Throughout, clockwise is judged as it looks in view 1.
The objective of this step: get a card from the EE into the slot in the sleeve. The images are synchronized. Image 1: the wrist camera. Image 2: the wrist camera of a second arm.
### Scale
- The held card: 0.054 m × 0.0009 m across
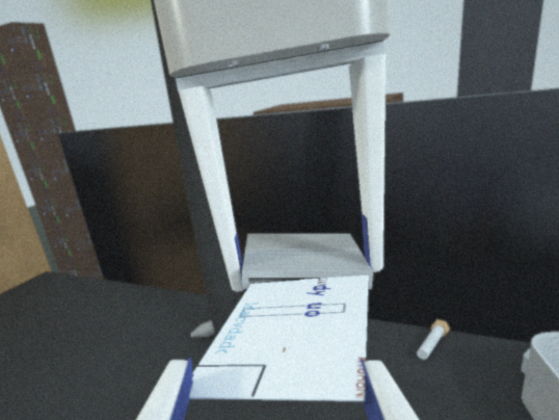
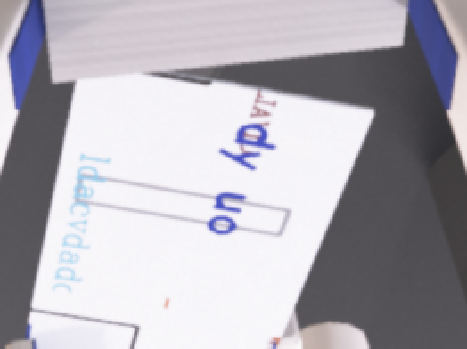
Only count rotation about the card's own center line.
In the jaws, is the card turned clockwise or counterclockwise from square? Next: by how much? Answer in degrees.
counterclockwise, 10 degrees
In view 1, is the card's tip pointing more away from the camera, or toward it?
away
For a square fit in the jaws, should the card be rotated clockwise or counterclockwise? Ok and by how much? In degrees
clockwise, 10 degrees
